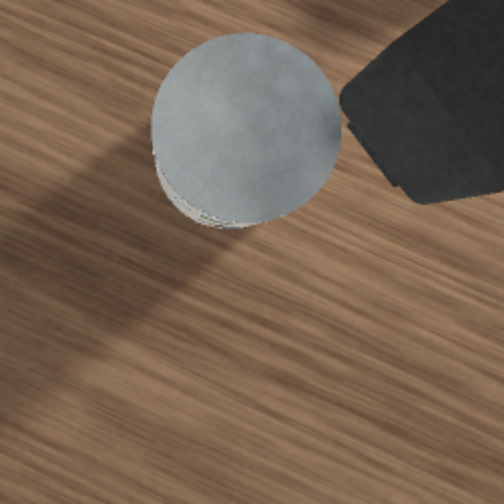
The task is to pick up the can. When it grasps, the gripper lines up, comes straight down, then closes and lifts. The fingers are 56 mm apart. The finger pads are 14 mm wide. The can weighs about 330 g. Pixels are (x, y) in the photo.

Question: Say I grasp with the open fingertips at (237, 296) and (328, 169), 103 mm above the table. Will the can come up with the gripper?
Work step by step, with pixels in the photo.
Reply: Way in: a finger hits the can at (322, 151).
Answer: No.
